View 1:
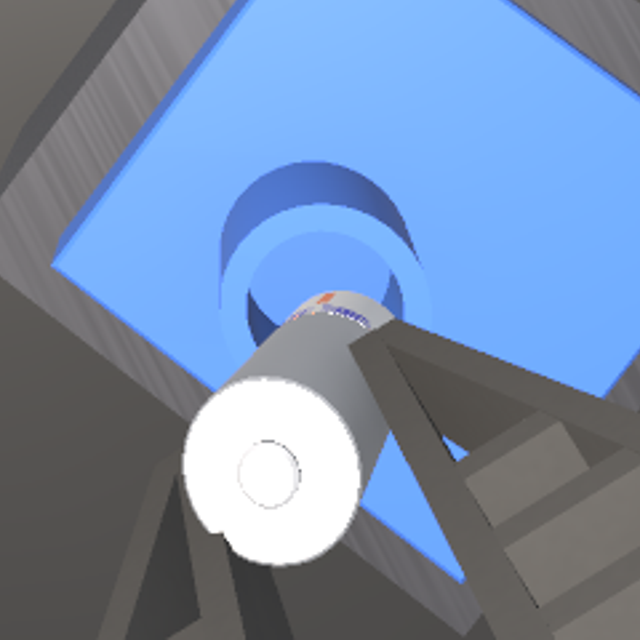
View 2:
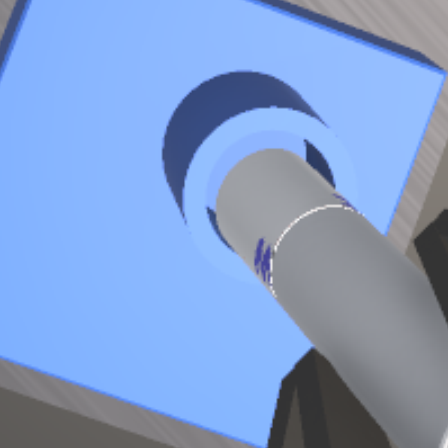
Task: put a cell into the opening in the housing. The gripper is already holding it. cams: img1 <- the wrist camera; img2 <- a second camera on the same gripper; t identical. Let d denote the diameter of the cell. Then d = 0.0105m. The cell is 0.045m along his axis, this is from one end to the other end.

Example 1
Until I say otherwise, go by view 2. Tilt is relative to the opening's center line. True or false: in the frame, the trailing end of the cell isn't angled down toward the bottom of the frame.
False

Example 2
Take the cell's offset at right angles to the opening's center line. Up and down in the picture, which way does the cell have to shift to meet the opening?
Down

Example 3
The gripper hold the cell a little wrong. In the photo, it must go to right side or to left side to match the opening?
Right side

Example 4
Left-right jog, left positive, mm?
-2 mm

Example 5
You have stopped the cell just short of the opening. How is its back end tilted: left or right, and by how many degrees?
Right, 11°

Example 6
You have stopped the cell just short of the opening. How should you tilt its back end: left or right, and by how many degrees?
Left, 11°
